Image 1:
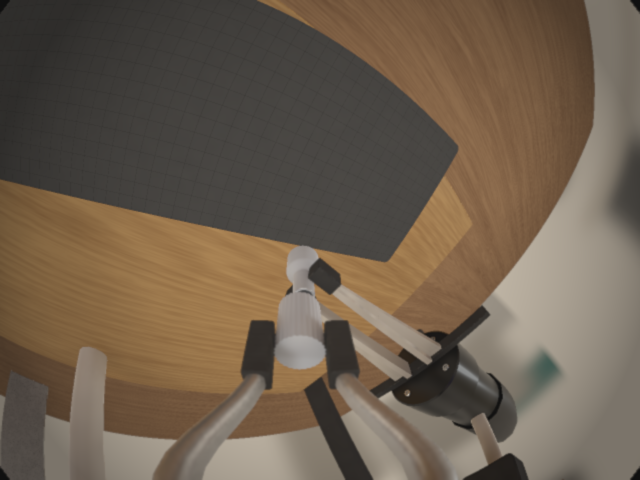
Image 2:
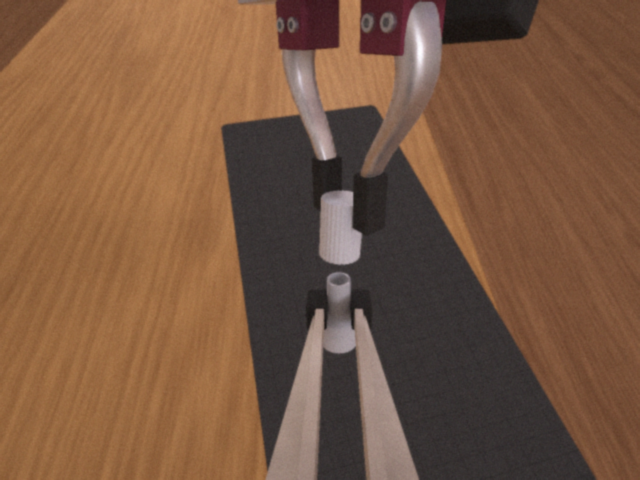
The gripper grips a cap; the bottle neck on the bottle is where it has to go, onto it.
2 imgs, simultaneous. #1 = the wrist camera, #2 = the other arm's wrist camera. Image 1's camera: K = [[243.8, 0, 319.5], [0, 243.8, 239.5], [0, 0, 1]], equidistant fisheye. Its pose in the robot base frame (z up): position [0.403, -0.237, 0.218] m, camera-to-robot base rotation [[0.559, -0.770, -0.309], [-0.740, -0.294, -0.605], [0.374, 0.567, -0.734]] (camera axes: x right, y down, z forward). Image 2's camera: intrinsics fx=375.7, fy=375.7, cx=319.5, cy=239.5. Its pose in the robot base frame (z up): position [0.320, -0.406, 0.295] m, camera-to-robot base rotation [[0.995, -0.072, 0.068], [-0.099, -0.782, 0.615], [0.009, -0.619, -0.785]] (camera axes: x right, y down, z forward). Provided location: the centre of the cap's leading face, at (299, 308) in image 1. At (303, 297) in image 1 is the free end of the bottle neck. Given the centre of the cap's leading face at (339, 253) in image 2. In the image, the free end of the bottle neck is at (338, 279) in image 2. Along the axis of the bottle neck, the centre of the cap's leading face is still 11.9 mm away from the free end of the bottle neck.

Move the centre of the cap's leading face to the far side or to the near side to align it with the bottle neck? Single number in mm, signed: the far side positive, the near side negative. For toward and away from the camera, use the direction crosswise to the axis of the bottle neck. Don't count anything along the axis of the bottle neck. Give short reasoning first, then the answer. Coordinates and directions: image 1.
Image 1: leading end at (299, 308), bottle neck at (303, 297)
Image 2: leading end at (339, 253), bottle neck at (338, 279)
Let g be the gap along the axis, d the offset away from image 1's camera, and s the offset to the right in image 1
s ≈ -2.3 mm
In image 1 it looks 5.3 mm out along the axis: 0.62 g + 0.79 d + 0.01 s = 5.3
In image 2 it looks 11.6 mm out along the axis: 0.81 g - 0.38 d - 0.45 s = 11.6
Solving: g = 11.8 mm, d = -2.6 mm
So: 2.6

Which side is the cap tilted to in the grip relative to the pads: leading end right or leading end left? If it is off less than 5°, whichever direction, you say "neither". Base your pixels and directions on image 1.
neither
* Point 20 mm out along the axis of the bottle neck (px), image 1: (304, 325)
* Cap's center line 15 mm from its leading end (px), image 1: (299, 330)
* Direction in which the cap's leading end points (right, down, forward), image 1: [-0.08, -0.35, 0.93]
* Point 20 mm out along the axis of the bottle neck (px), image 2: (338, 242)
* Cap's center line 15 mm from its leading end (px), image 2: (341, 224)
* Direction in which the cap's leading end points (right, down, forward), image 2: [-0.03, 0.88, 0.47]
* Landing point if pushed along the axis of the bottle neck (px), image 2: (339, 274)
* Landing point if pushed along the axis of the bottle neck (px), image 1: (299, 293)
